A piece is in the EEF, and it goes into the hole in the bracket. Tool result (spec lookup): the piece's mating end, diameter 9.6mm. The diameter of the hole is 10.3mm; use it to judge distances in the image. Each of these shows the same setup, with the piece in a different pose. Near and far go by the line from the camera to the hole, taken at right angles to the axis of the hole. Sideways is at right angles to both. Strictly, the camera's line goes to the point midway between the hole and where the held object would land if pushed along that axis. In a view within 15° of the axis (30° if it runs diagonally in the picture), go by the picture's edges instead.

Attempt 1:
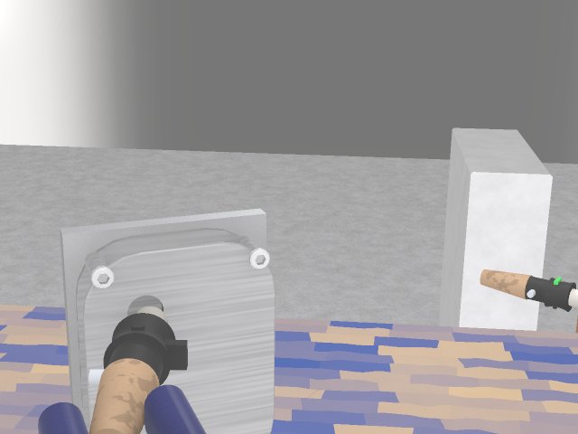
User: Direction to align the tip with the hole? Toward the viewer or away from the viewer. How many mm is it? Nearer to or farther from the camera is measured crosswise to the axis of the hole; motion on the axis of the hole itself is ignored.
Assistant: toward, 1.6 mm
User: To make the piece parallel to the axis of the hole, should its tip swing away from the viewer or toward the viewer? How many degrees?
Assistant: toward, 10°
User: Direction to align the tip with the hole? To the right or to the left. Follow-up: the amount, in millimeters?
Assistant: 0.0 mm
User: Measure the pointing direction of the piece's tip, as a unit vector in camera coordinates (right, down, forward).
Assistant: [-0.01, -0.29, 0.96]

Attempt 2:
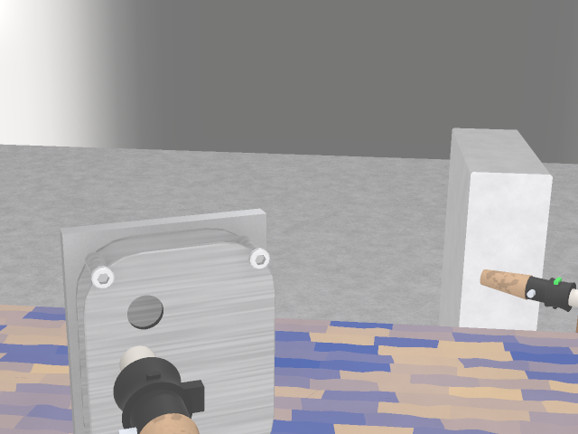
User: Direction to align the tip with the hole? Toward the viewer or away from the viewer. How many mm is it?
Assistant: toward, 1.4 mm
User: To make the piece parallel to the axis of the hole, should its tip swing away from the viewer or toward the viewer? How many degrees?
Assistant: away, 1°
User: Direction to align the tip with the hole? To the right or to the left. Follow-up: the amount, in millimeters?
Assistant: right, 7.9 mm
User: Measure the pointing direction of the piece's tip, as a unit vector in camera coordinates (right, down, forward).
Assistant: [-0.33, -0.33, 0.89]

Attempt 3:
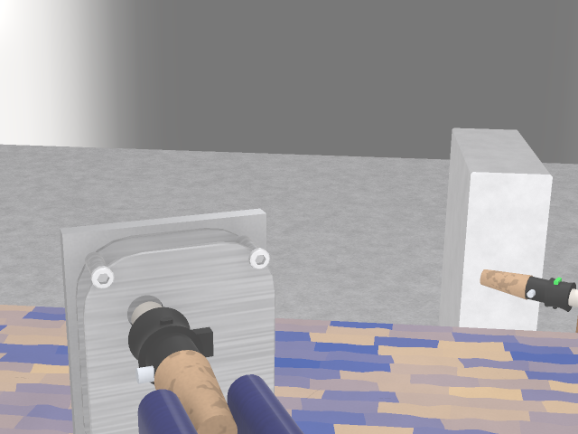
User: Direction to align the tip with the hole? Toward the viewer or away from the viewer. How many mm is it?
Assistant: 0.0 mm
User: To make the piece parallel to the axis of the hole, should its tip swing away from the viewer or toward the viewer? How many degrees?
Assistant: 0°
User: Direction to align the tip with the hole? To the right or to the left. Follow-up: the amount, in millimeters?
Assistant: 0.0 mm
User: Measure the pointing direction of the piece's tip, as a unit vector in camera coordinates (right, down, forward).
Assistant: [-0.36, -0.28, 0.89]
